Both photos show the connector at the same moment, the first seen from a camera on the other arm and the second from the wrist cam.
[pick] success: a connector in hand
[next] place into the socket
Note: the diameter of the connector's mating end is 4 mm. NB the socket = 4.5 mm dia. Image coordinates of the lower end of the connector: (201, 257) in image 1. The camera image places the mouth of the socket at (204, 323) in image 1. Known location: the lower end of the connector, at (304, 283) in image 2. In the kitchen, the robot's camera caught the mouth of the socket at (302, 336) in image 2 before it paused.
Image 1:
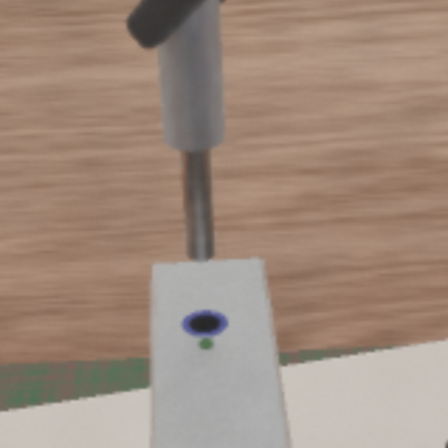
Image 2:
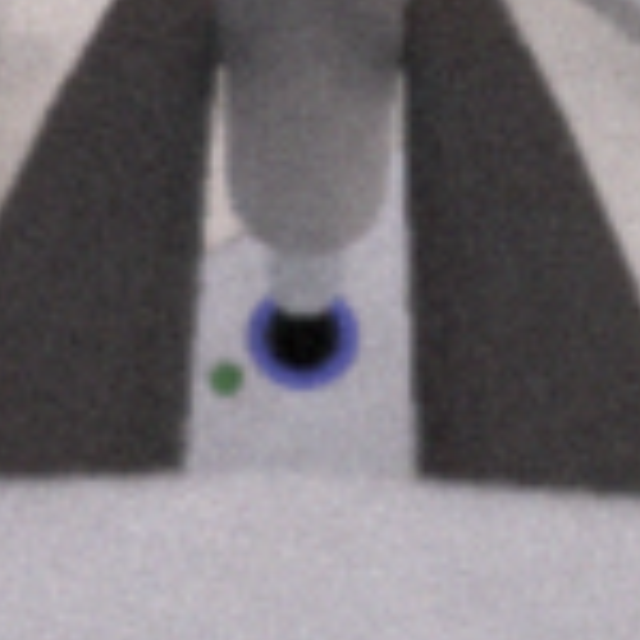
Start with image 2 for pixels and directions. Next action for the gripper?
It's lined up and straight, so push it straight in.
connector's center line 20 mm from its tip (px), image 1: (193, 123)
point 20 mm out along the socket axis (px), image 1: (198, 198)
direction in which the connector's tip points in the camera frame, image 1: [0.04, 0.88, 0.47]
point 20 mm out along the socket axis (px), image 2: (305, 233)
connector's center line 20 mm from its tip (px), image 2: (306, 167)
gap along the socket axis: 11 mm
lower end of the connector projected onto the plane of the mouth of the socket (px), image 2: (302, 336)
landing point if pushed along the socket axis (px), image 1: (204, 323)
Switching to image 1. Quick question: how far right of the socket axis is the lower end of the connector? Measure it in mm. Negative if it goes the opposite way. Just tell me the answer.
0
